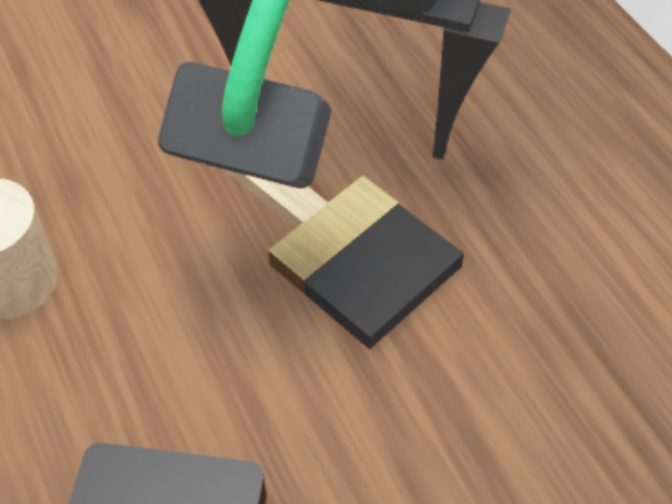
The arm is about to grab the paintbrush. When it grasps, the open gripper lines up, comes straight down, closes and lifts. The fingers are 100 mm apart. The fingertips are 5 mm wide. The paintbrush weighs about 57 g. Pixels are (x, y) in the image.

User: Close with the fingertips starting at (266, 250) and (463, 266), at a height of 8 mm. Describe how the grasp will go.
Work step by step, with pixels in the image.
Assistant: Way in: clear.
The fingers overlap it by 5 mm from their tips.
Width at the pads: 95 mm
Once gripped, the pads press on it about 30° from head-on.
Weight: about 57 g
Center of mass: (324, 225), 26 mm horizontally from the middle of where it's gripped
The pads can hold that.
Answer: It's held firmly, and lifts cleanly.
